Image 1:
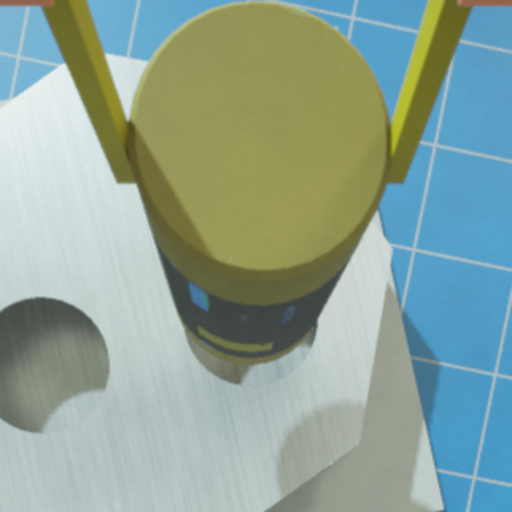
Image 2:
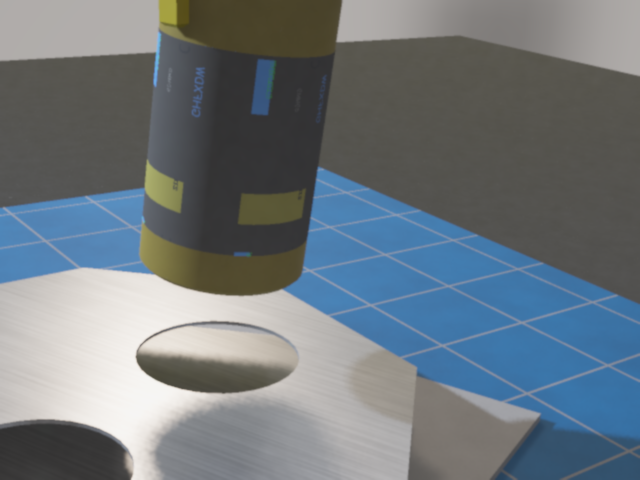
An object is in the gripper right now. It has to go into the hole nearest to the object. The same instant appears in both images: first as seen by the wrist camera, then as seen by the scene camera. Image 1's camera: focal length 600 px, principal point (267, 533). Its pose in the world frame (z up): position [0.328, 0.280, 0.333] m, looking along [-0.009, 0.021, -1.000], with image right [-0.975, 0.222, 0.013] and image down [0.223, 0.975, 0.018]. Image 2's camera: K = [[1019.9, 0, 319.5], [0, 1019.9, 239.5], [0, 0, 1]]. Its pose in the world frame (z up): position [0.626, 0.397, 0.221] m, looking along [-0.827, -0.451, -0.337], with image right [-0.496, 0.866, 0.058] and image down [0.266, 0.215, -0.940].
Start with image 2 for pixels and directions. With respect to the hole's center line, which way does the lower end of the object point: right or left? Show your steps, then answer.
Lower end at (221, 264)
50 mm back along its center line: (235, 144)
If it were straight, that would be at (224, 142)
The difference has a component of 10.8 px right
At about 2.62 px/mm, that's 10.8 / 2.62 = 4.1 mm
Its tail end leans asin(4.1 / 50) = 5° that way, so its lower end points left
Answer: Left

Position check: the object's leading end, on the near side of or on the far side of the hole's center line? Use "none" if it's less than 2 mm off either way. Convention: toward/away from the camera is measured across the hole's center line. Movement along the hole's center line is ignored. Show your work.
Image 2: lower end at (221, 264), hole at (217, 354)
Image 1: lower end at (248, 288), hole at (250, 318)
Let g be the gap along the axis, d the offset away from image 2's camera, and s the offset to the right in image 2
s ≈ 0.4 mm
In image 2 it looks 36.0 mm out along the axis: 0.9 g + 0.44 d = 36.0
In image 1 it looks -0.6 mm across the axis (right is positive): 0.71 d + 0.71 s = -0.6
Solving: g = 40.6 mm, d = -1.2 mm
Answer: none

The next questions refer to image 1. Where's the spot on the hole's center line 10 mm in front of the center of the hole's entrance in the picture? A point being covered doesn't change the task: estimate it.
(250, 311)

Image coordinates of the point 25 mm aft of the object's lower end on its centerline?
(250, 268)

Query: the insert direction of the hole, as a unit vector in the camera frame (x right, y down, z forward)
[-0.01, -0.02, 1.00]

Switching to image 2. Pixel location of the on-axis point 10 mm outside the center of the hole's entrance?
(218, 332)

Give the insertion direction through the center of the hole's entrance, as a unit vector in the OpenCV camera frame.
[-0.06, 0.94, 0.34]

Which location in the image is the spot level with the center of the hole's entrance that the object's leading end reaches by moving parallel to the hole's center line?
(218, 355)

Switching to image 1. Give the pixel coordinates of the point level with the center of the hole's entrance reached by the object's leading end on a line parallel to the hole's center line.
(249, 320)
